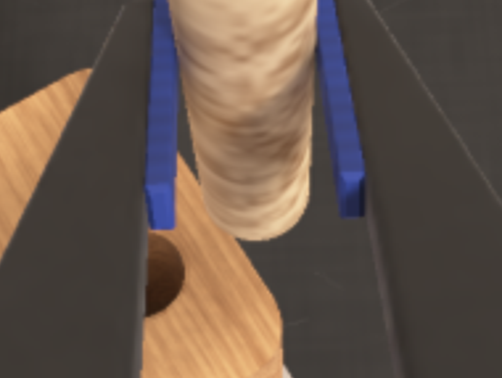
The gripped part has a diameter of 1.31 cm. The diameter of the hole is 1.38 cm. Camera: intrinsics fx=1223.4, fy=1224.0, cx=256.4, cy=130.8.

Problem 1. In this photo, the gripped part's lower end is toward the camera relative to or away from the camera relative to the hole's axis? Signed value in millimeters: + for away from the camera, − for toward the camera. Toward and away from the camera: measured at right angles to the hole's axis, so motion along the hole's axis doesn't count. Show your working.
Tip at (255, 194), hole at (138, 272)
Gap along the axis ≈ 34.6 mm
Pushed straight in, it lands at (261, 278)
Its miss has a component of 32.5 px toward the camera
Scale that way ≈ 6.39 px/mm
Offset = 32.5 / 6.39 = 5.1 mm
Answer: -5.1

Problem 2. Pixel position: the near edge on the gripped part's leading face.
(264, 231)

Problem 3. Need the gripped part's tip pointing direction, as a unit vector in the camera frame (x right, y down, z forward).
[0.02, 0.41, 0.91]

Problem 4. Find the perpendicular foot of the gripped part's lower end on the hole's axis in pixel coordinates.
(107, 187)

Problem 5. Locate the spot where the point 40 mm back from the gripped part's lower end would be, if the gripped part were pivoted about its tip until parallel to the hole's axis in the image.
(245, 39)
